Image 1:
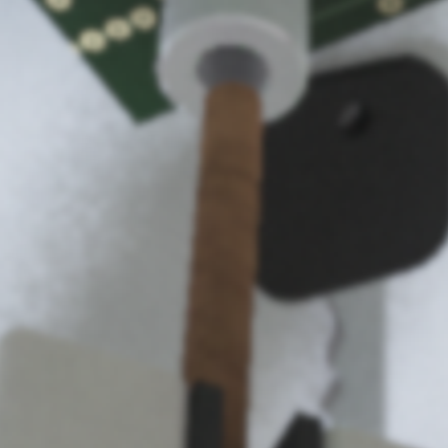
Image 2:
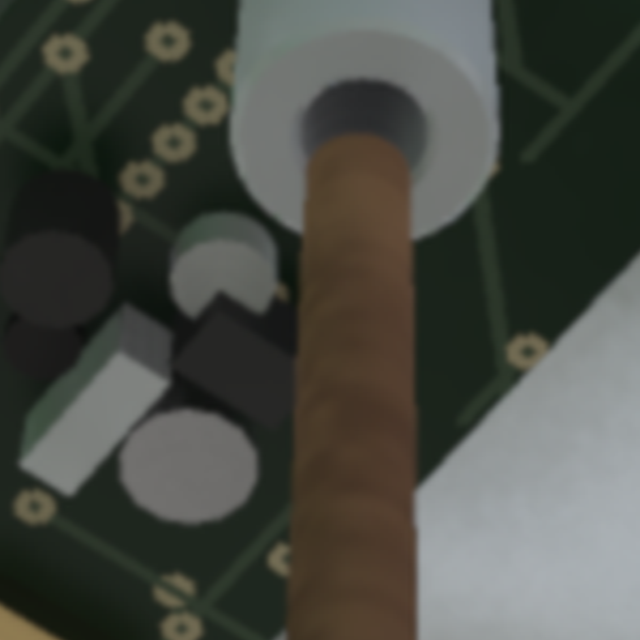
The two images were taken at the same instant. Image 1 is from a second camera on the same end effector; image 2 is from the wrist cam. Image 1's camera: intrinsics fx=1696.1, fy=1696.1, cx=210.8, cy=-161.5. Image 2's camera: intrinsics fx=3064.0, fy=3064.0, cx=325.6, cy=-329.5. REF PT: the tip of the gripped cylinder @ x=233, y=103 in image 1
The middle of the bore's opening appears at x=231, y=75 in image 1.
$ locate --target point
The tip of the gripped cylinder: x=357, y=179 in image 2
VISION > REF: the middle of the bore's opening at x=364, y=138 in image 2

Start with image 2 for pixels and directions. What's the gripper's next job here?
It's lined up and straight, so guide it straight in.
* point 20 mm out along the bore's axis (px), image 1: x=218, y=282
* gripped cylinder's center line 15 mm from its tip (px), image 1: x=223, y=261
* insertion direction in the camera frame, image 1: [0.05, -0.56, 0.83]
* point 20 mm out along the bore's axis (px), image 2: x=361, y=438
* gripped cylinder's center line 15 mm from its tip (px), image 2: x=355, y=404
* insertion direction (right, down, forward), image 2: [0.02, -0.39, 0.92]
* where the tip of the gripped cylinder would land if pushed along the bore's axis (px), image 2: x=358, y=139
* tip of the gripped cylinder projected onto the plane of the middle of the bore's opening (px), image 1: x=235, y=76
